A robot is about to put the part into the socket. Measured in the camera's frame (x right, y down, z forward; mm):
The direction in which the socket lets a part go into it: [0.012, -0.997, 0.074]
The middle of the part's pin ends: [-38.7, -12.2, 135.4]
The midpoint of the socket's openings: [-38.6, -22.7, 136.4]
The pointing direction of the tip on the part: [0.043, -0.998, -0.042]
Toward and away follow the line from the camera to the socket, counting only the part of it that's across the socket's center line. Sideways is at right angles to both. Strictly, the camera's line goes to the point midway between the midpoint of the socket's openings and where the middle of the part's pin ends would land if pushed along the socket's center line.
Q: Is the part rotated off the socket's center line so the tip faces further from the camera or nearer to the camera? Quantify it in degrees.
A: 7 degrees nearer
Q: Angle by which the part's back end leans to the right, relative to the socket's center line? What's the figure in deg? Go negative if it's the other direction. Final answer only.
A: 0
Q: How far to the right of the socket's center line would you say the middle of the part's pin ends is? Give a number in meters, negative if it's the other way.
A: -0.0001
